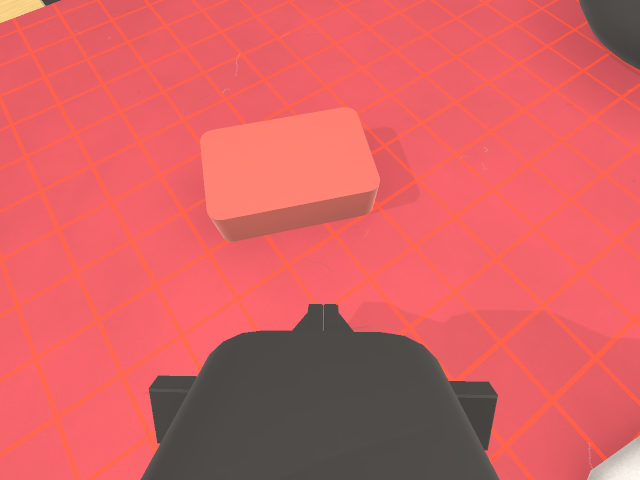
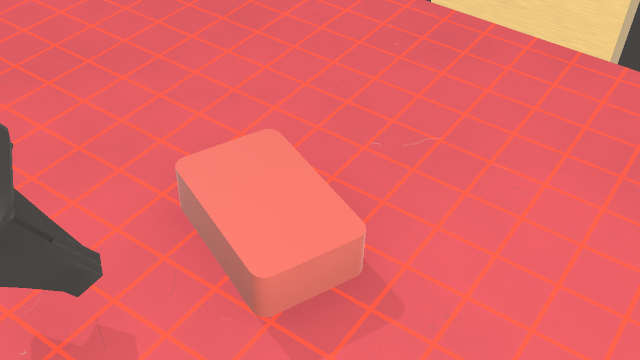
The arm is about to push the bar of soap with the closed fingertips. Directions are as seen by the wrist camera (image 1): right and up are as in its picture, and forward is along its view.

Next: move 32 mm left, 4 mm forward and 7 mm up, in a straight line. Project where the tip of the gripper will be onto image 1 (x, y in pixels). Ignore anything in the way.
(246, 300)

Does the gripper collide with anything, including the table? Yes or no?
No

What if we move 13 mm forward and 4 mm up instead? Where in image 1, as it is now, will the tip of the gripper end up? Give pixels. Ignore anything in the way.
(322, 303)

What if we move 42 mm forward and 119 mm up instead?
(322, 76)

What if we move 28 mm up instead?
(323, 251)

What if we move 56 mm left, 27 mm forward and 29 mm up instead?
(208, 247)
